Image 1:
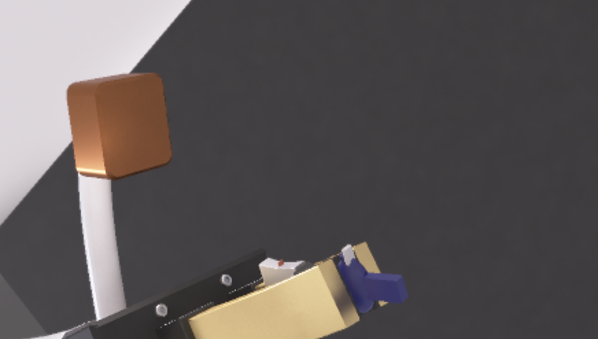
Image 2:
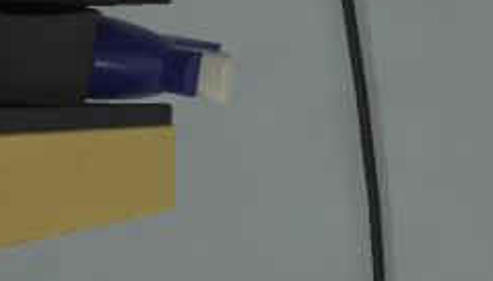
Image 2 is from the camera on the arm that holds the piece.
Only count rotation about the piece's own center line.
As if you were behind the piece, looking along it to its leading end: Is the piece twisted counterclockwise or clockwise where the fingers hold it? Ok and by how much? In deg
clockwise, 9°
